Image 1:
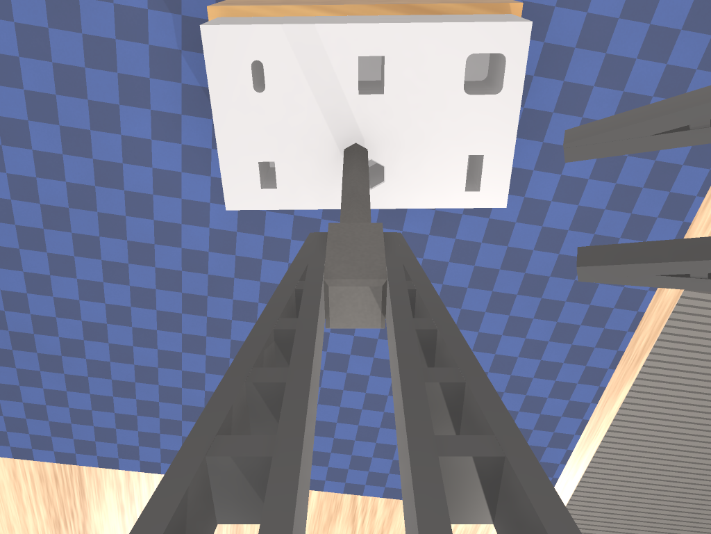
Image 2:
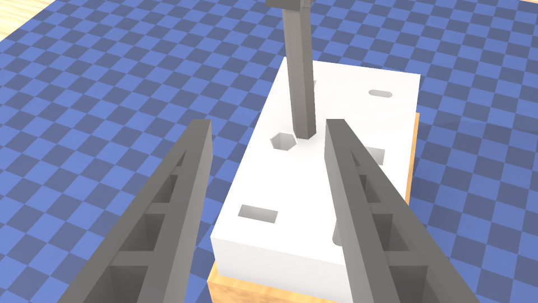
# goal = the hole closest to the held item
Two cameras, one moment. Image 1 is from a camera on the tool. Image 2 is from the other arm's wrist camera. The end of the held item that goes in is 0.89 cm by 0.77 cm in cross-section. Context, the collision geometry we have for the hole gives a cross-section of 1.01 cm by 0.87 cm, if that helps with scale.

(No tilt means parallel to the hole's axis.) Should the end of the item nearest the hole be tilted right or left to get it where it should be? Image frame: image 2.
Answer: left

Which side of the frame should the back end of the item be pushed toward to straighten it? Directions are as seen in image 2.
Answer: Right

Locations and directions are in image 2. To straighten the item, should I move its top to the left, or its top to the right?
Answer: Top to the right

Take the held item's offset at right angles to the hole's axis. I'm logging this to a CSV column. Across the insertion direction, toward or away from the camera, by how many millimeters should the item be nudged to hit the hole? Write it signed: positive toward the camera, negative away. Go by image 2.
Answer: 3.1

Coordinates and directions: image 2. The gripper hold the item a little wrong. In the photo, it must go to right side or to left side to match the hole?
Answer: Left side

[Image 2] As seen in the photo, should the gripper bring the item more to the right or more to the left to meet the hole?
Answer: It should bring it more to the left.
